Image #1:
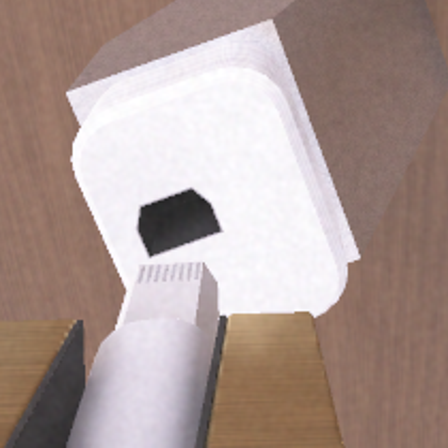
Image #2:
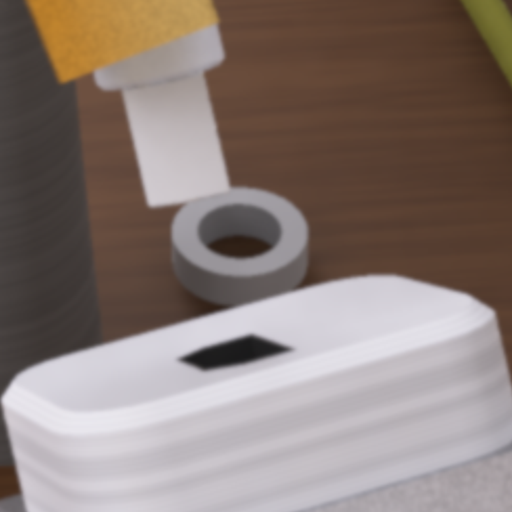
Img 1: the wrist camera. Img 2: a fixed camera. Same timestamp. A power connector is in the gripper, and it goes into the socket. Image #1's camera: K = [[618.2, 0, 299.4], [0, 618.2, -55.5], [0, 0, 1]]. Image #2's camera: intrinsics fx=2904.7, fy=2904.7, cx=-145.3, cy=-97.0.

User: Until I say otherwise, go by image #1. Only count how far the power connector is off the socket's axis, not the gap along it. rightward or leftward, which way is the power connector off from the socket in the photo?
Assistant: rightward

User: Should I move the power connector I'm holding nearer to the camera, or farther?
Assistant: I should move it farther.

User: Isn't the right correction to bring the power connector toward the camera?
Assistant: No

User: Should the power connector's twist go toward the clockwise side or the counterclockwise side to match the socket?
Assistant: counterclockwise

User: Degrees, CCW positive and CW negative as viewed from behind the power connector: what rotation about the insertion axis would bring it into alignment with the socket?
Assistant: 18°
